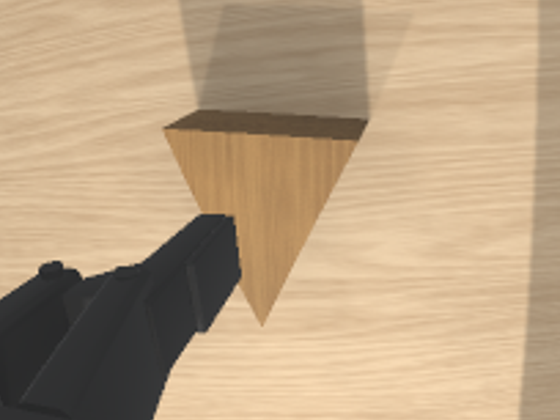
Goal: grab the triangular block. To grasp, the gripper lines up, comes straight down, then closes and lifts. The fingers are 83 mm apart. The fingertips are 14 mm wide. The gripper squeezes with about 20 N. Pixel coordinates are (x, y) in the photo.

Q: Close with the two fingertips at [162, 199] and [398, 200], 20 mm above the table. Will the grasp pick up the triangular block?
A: Yes.
